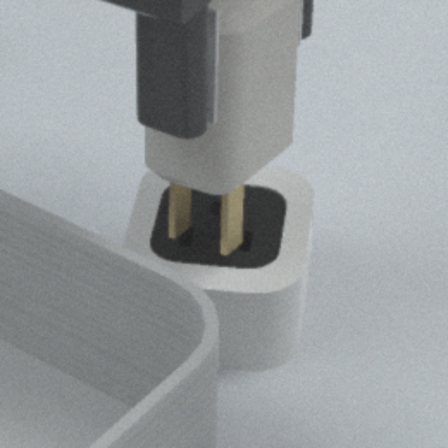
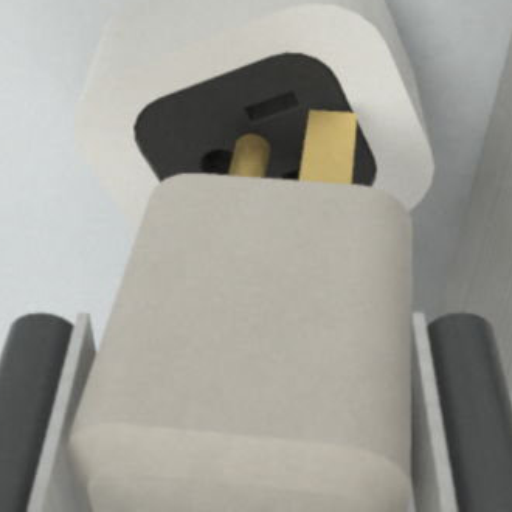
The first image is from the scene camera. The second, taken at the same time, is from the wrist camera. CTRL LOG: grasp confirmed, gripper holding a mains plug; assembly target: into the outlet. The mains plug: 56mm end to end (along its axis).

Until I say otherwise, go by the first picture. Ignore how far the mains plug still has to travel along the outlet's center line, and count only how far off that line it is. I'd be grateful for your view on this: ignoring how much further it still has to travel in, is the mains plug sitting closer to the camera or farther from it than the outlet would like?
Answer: closer

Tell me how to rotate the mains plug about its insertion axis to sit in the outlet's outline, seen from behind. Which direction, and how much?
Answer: Counterclockwise, 23 degrees

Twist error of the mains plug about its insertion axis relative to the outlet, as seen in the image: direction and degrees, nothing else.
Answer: clockwise 23°

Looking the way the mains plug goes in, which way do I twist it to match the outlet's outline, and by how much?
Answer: Counterclockwise, 23°

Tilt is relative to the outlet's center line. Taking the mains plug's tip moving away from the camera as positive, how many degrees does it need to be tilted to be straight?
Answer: 7°
